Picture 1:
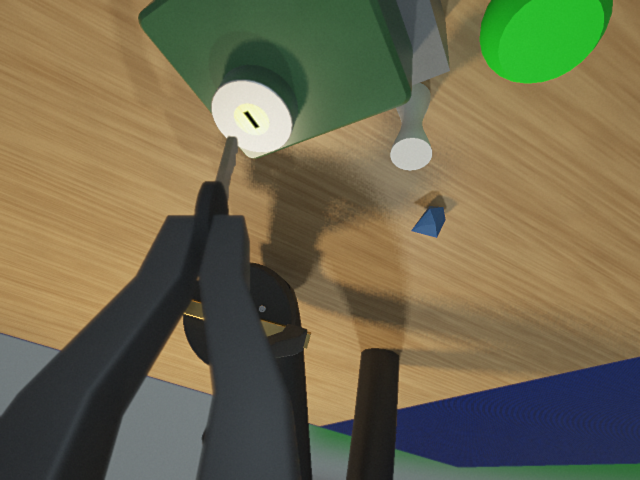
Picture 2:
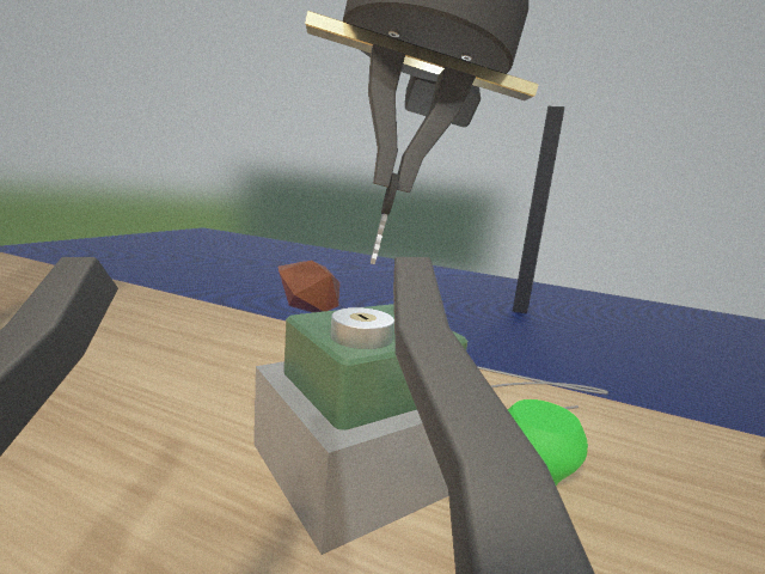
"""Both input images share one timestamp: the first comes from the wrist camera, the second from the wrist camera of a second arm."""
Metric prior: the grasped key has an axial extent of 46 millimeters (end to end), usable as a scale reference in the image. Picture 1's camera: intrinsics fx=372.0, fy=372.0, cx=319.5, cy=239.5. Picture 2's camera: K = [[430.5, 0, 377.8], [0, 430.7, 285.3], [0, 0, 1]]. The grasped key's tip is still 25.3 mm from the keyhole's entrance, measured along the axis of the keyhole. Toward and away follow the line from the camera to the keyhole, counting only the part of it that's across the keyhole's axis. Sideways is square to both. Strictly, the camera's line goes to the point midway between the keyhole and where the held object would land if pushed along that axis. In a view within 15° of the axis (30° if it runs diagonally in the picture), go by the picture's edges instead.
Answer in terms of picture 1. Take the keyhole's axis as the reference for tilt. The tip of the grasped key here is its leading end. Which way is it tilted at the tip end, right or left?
left

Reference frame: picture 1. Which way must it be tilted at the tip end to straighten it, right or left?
right

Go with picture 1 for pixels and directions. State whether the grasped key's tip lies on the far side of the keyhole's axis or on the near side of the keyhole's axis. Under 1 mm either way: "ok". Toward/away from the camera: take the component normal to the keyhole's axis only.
near side

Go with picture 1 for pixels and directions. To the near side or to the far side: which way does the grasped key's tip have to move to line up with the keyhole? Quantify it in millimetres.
far side, 10.5 mm

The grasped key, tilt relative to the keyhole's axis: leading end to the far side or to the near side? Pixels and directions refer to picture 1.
far side

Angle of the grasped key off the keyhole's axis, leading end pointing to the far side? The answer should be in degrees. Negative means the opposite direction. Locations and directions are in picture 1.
7

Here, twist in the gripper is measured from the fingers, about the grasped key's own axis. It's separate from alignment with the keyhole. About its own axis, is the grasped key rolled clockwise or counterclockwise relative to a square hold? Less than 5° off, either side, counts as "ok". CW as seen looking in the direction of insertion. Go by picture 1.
ok

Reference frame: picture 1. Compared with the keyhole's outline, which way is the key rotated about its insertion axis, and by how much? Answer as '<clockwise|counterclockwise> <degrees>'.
clockwise 30

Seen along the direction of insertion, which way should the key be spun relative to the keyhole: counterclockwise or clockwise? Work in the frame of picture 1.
It should be spun counterclockwise.
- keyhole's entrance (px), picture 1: [251, 119]
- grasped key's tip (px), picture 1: [234, 140]
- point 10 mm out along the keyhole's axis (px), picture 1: [244, 136]
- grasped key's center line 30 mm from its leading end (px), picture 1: [217, 208]
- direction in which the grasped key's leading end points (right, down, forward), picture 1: [0.00, -0.76, 0.65]
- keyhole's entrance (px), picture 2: [363, 317]
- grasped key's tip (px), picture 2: [372, 263]
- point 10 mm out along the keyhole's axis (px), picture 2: [364, 297]
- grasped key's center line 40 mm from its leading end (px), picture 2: [392, 184]
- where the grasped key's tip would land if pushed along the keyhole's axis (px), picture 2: [368, 311]
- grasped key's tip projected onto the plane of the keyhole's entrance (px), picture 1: [256, 95]

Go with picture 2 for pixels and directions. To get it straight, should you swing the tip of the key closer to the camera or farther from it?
farther

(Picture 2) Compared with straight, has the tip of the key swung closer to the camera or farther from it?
closer

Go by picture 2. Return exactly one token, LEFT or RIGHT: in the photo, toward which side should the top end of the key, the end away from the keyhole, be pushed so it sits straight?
LEFT

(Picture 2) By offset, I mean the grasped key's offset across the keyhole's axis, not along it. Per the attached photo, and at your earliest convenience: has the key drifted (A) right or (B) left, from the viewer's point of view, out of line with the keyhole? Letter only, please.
A

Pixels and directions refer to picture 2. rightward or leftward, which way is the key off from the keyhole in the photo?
rightward

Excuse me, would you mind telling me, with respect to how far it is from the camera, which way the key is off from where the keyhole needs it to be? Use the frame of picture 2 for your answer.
Too far from the camera

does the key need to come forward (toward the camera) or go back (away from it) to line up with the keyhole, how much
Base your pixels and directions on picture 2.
forward, 10.4 mm
